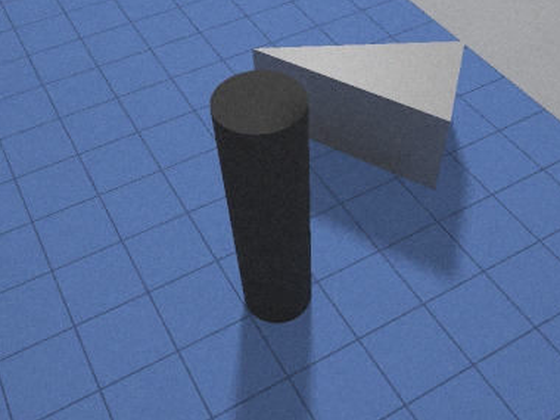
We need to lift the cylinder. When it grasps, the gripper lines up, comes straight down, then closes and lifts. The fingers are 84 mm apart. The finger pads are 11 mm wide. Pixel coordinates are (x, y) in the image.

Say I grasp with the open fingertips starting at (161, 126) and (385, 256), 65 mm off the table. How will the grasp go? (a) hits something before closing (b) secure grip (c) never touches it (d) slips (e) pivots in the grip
b
